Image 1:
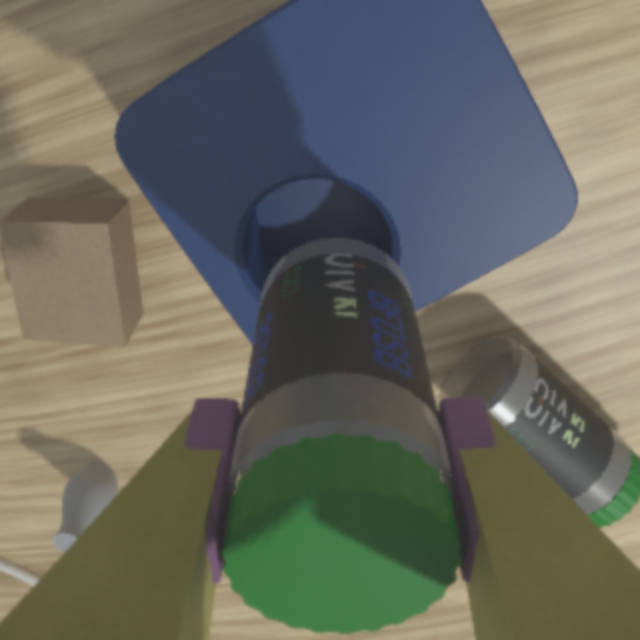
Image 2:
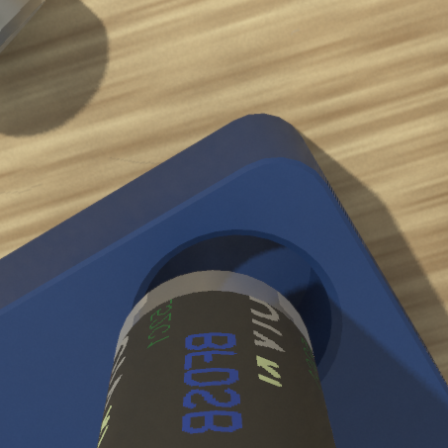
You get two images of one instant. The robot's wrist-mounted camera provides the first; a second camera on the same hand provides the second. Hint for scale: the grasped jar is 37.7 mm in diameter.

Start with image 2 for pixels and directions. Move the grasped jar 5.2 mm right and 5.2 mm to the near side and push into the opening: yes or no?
No. That move goes the wrong way. Move the grasped jar 5.2 mm right and 5.2 mm to the far side. Then guide it straight in.
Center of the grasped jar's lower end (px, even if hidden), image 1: [336, 302]
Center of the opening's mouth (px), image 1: [317, 253]
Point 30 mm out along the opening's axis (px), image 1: [311, 305]
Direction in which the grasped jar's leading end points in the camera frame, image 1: [0.00, -0.29, 0.96]
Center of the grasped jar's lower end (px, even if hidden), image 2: [213, 355]
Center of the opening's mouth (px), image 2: [236, 329]
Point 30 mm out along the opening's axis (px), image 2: [246, 404]
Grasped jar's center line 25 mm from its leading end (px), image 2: [215, 428]
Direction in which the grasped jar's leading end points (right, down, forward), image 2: [0.00, -0.29, 0.96]
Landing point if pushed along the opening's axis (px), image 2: [209, 310]
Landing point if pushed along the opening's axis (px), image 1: [337, 268]
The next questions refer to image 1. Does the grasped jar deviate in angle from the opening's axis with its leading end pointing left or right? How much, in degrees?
Left, 2°
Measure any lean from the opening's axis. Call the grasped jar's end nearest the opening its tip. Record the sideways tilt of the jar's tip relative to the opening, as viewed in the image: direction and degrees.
Left, 2°
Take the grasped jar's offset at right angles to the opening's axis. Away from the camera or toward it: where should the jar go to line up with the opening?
Toward it
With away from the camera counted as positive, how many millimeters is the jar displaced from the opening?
4.2 mm
